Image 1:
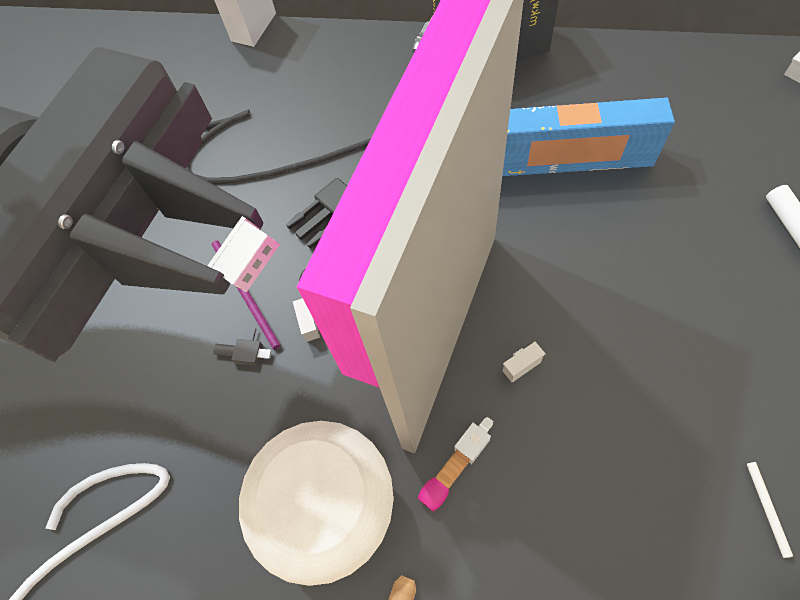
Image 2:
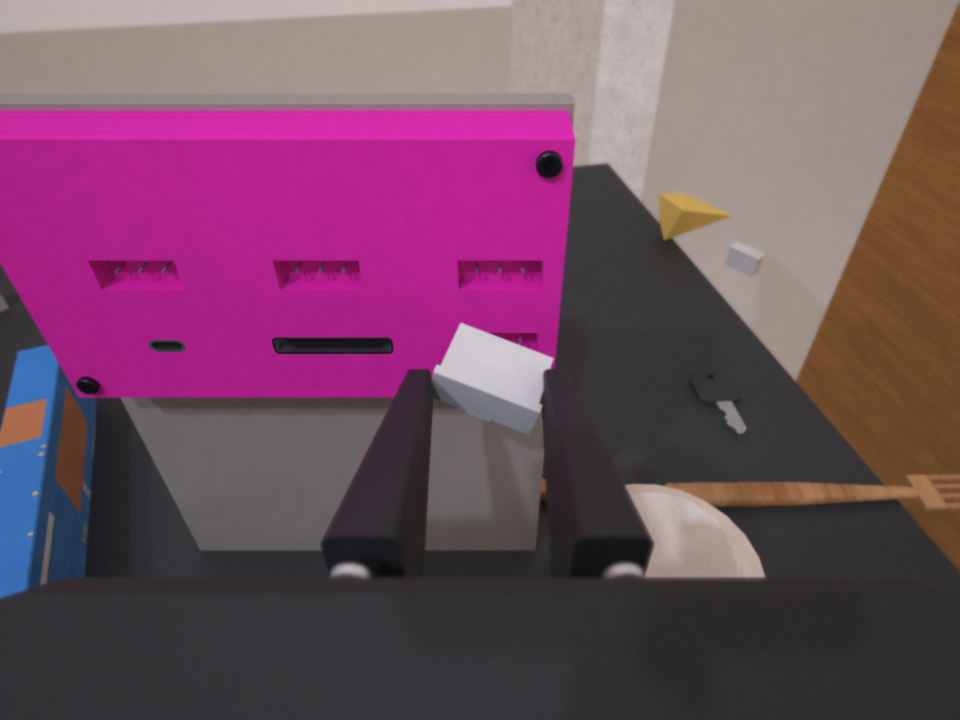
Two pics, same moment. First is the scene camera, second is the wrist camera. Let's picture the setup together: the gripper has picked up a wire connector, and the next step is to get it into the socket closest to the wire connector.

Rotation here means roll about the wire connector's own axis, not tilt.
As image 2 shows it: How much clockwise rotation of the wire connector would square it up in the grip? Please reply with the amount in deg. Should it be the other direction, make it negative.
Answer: -12
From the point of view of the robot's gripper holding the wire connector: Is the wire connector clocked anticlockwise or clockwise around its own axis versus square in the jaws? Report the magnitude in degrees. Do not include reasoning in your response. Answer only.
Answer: 12° clockwise
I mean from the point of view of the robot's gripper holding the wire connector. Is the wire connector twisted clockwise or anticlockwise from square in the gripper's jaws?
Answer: Clockwise
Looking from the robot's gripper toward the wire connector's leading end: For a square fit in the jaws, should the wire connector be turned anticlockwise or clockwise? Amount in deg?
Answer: 12° anticlockwise
